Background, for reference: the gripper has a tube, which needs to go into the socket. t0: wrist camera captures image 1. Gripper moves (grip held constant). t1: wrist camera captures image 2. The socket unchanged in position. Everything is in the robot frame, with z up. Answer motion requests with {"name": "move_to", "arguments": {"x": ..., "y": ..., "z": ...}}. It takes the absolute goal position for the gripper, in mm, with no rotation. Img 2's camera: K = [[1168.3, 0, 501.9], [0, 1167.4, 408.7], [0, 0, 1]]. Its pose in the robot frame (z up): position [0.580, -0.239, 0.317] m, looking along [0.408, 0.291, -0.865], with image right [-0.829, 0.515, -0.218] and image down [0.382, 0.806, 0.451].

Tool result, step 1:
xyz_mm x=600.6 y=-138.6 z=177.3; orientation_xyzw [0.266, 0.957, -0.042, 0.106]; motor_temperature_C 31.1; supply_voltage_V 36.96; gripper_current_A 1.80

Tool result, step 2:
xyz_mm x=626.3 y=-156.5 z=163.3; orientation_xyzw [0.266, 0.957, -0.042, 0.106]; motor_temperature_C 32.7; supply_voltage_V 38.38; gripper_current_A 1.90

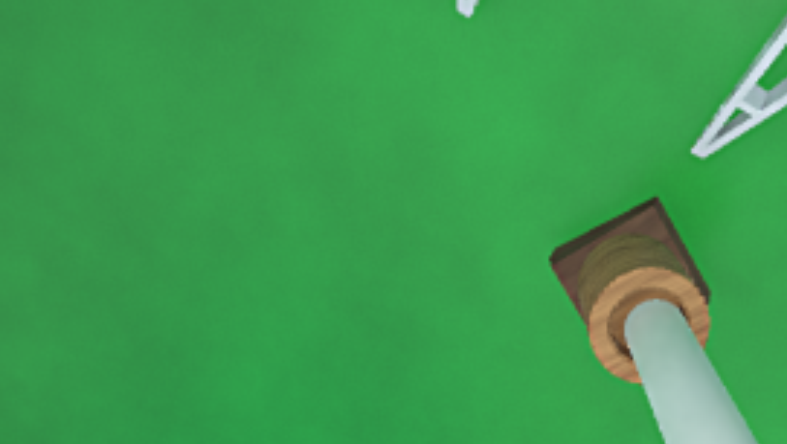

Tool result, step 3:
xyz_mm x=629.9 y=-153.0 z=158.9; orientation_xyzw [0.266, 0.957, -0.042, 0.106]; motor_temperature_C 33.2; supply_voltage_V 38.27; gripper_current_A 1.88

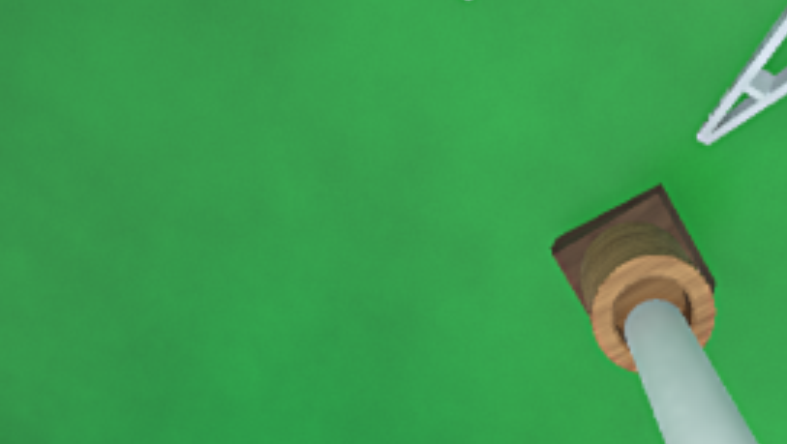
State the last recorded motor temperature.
33.2 C
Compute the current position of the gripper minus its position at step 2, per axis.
x=3.6 y=3.5 z=-4.4
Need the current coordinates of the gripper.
x=629.9 y=-153.0 z=158.9
